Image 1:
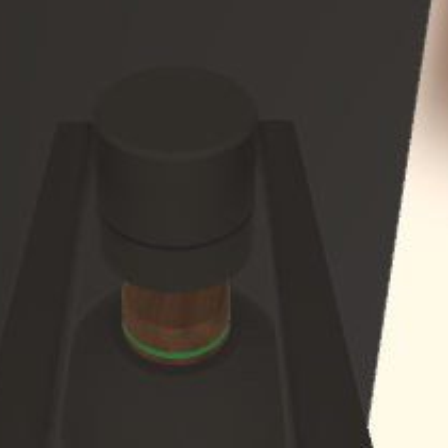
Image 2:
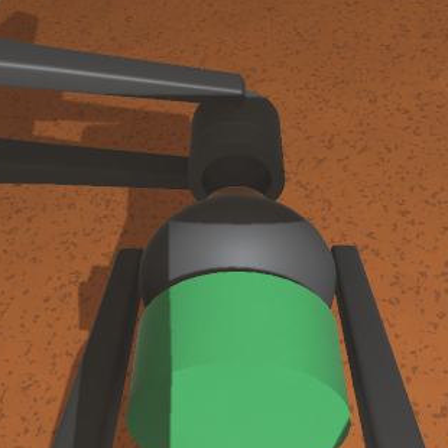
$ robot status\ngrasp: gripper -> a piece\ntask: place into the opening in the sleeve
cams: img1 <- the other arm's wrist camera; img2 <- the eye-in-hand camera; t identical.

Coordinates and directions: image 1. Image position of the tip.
[175, 288]

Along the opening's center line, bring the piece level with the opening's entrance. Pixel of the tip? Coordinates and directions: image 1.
[175, 235]

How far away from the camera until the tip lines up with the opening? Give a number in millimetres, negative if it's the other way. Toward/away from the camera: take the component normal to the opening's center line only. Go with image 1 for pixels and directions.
-0.1

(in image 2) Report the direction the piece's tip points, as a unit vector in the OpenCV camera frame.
[0.02, -0.58, 0.82]

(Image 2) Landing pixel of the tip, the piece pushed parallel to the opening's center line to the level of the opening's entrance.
[236, 181]

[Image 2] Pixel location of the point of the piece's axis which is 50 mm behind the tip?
[238, 395]

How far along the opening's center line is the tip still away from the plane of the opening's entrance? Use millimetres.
11.5 mm

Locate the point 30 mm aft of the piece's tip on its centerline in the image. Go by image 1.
[176, 418]

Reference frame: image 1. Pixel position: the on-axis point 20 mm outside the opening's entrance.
[176, 327]

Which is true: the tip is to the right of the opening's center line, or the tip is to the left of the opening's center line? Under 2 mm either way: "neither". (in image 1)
neither

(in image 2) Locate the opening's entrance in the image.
[236, 180]

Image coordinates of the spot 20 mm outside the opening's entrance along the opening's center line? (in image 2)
[236, 236]

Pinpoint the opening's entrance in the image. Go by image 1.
[175, 235]

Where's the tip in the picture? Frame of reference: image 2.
[236, 211]

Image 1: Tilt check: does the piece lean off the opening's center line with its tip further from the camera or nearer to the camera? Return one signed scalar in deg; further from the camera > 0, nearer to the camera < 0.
0
